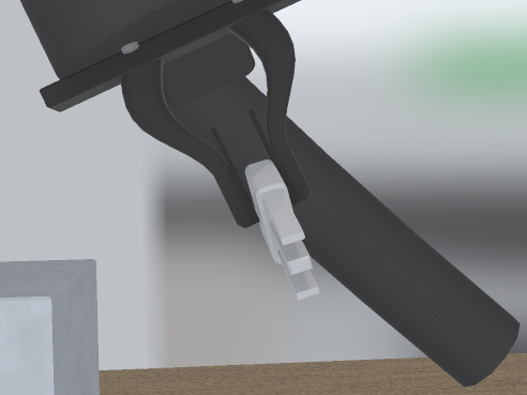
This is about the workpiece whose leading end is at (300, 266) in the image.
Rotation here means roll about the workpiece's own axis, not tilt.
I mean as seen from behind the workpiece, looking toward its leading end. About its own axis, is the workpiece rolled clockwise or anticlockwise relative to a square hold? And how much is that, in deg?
Anticlockwise, 9°
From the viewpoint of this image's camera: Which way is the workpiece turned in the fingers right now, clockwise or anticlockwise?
Clockwise
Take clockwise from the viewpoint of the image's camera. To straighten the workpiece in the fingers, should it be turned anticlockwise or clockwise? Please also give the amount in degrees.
Anticlockwise, 9°
